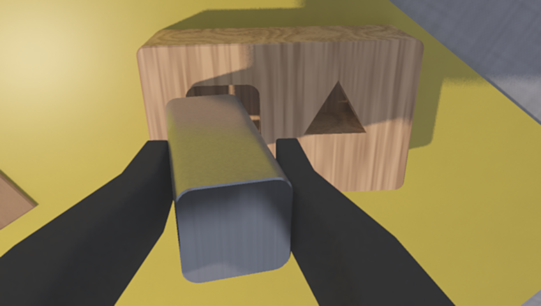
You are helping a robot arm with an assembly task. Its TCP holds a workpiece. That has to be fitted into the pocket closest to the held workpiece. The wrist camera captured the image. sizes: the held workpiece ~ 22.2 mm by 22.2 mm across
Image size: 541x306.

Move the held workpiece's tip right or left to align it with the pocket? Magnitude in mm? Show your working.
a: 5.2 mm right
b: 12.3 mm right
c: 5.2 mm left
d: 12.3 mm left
Leading end at [205, 131], pocket at [224, 120]
Gap along the axis ≈ 7.0 mm
Pushed straight in, it lands at [207, 122]
Its miss has a component of 16.5 px left
Scale that way ≈ 3.18 px/mm
Offset = 16.5 / 3.18 = 5.2 mm
=> a
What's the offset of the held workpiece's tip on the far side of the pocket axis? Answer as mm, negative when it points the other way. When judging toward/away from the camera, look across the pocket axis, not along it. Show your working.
Leading end at [205, 131], pocket at [224, 120]
Gap along the axis ≈ 7.0 mm
Pushed straight in, it lands at [207, 122]
Its miss has a component of 5.1 px away from the camera
Scale that way ≈ 2.91 px/mm
Offset = 5.1 / 2.91 = 1.8 mm
=> +1.8
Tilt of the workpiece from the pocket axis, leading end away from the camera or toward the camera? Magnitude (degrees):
away, 3°
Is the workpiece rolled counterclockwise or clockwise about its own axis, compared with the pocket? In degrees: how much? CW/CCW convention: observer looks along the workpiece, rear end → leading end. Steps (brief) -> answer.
Across its leading end, its midline runs from [167, 134] to [241, 127]
Matched to the pocket, that would run from [167, 135] to [241, 126]
So it's rolled about 1° clockwise
=> clockwise, 1°
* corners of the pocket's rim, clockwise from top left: [184, 86], [259, 84], [261, 151], [191, 153]
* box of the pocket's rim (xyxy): [184, 84, 261, 153]
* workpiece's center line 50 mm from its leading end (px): [235, 226]
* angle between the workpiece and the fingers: 12°
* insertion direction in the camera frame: [-0.05, -0.45, 0.89]
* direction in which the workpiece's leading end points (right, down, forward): [-0.25, -0.42, 0.87]
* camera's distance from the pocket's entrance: 13.2 cm
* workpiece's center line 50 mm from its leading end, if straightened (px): [181, 233]
